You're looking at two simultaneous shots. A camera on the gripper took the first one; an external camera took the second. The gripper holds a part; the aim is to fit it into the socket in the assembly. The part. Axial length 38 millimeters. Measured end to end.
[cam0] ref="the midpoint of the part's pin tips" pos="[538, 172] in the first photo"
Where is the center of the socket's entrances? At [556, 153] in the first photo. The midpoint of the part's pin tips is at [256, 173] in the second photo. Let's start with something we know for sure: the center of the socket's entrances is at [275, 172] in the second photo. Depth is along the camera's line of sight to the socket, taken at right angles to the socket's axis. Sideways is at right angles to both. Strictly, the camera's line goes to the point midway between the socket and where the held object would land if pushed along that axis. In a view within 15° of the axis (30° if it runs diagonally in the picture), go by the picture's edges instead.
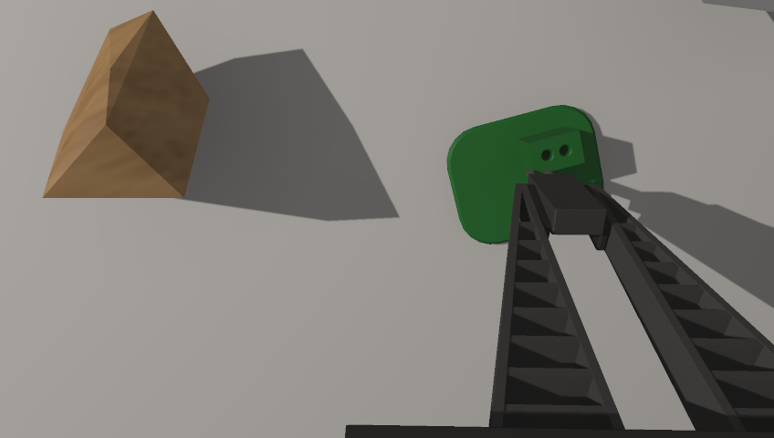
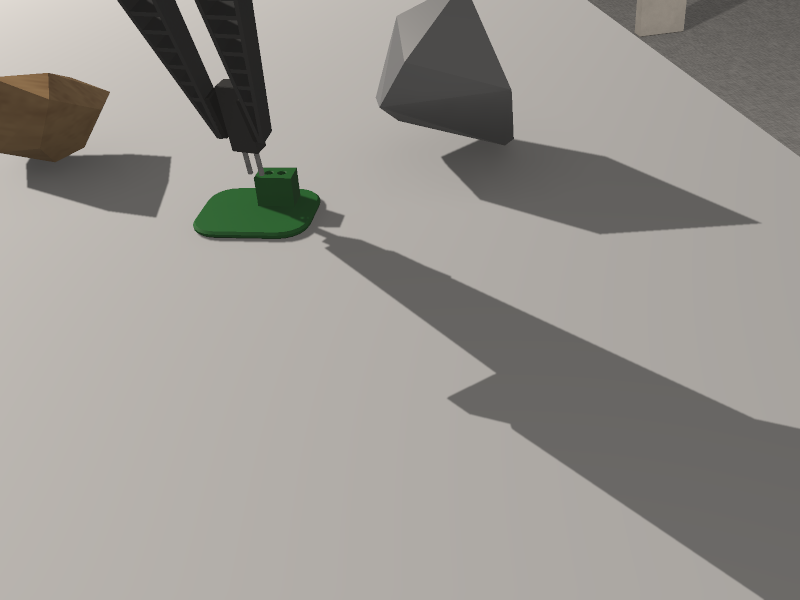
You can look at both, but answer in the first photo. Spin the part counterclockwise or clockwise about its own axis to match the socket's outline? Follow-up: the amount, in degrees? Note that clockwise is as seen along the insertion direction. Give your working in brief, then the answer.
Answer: Across its tip, its midline runs from [525, 172] to [550, 172]
Matched to the socket, that would run from [526, 175] to [550, 169]
So it's rolled about 15° clockwise
=> counterclockwise, 15°

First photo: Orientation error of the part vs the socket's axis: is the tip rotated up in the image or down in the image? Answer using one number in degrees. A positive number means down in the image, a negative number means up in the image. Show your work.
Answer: Tip at [538, 172]
30 mm back along its center line: [569, 210]
If it were straight, that would be at [574, 194]
The difference has a component of 16.3 px down in the image
At about 4.45 px/mm, that's 16.3 / 4.45 = 3.7 mm
Its rear end leans asin(3.7 / 30) = 7° that way, so its tip points up in the image
=> -7

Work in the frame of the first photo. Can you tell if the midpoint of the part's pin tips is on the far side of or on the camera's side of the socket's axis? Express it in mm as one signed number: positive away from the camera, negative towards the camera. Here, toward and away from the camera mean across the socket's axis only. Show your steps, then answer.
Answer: The first photo: tip at [538, 172], socket at [556, 153]
The second photo: tip at [256, 173], socket at [275, 172]
Let g be the gap along the axis, d the offset away from the first photo's camera, and s the offset downward in the first photo
s ≈ 7.0 mm
In the first photo it looks -2.1 mm out along the axis: 0.32 g + 0.94 d - 0.06 s = -2.1
In the second photo it looks 0.5 mm out along the axis: 0.91 g - 0.36 d - 0.21 s = 0.5
Solving: g = 1.3 mm, d = -2.2 mm
=> -2.2
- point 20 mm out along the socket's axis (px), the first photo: [581, 163]
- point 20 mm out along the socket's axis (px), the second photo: [268, 123]
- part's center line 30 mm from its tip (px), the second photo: [237, 102]
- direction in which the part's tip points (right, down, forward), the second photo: [0.13, 0.77, 0.62]
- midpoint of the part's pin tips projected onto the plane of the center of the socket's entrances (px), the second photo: [256, 177]
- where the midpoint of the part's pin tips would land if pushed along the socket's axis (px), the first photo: [537, 172]
